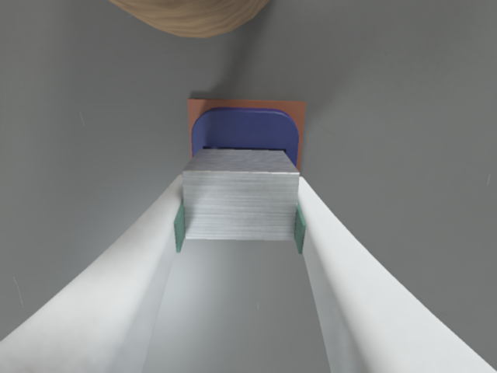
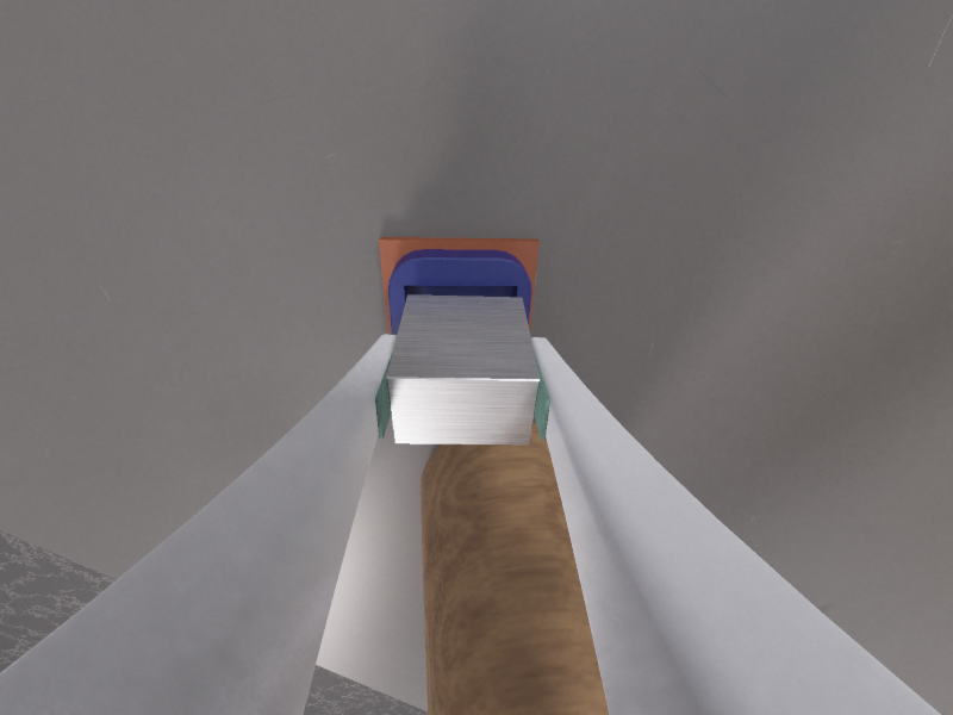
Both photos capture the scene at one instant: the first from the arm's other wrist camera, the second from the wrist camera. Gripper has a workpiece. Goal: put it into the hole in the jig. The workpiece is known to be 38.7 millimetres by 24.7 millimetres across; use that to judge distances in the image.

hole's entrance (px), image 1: (244, 173)
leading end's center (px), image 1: (241, 175)
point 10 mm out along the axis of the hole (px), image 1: (243, 180)
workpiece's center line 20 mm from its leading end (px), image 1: (240, 187)
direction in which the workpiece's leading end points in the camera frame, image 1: [-0.02, -0.30, 0.95]
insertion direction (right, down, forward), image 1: [0.03, -0.39, 0.92]
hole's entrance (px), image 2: (460, 319)
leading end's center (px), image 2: (464, 326)
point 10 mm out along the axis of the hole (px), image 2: (461, 331)
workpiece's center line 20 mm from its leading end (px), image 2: (464, 360)
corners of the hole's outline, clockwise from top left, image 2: (403, 285), (517, 286), (512, 349), (408, 350)
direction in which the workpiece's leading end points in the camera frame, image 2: [-0.01, -0.60, 0.80]
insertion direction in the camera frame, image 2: [-0.07, -0.51, 0.86]
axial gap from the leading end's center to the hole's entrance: 4.9 mm
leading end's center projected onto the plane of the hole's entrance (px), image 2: (464, 320)
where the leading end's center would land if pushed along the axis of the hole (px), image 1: (241, 172)

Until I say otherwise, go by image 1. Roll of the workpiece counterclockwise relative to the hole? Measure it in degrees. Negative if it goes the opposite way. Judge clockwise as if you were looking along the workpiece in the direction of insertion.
0

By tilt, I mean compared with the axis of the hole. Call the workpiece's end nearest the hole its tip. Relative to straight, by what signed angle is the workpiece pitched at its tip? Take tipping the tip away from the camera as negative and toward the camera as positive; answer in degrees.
-6°

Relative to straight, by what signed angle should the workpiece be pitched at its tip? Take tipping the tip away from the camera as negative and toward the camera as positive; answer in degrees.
+6°

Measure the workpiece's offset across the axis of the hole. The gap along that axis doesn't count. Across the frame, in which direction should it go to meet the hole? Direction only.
right

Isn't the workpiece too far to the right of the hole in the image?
No

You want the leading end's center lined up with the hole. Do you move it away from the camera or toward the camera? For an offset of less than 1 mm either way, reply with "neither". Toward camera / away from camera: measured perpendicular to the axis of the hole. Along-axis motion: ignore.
neither

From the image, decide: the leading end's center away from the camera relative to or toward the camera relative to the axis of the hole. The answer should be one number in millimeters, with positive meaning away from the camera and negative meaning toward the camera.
-0.3

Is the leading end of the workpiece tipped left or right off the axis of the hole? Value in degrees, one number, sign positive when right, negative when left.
-2

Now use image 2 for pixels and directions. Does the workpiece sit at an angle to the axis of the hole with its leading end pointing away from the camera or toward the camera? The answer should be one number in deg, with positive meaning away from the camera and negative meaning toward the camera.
-6

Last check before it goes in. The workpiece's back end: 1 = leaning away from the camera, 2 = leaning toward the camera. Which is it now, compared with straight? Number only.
1
